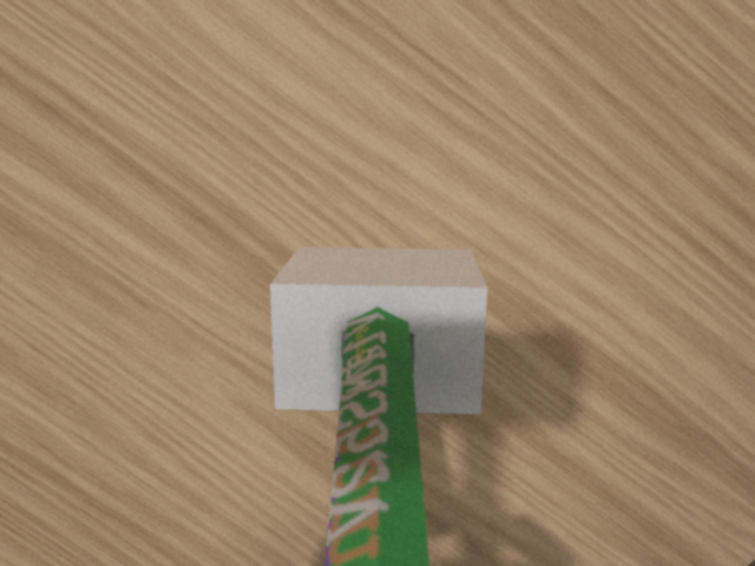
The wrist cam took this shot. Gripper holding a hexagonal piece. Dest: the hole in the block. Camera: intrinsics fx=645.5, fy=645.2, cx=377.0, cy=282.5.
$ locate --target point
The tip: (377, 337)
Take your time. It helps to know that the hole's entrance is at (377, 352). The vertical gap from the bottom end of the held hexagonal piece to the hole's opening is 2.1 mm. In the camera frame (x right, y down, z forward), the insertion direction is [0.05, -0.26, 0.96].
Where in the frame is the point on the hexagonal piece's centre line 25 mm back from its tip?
(377, 390)
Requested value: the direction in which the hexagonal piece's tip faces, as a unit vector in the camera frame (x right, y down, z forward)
[0.00, -0.45, 0.89]
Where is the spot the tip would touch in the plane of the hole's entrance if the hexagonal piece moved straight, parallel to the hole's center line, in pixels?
(377, 335)
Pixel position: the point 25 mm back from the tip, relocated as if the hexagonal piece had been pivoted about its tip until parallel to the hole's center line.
(372, 372)
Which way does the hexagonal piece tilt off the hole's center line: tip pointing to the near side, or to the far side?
near side
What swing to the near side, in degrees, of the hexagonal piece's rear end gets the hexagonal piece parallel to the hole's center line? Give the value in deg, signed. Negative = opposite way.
11.0
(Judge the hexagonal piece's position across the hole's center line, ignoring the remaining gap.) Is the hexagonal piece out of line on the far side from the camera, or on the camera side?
On the camera side, 5 mm.
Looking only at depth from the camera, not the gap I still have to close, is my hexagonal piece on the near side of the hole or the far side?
It's on the near side.
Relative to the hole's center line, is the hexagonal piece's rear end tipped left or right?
right
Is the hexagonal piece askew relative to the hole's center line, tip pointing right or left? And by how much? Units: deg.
left, 4.1°
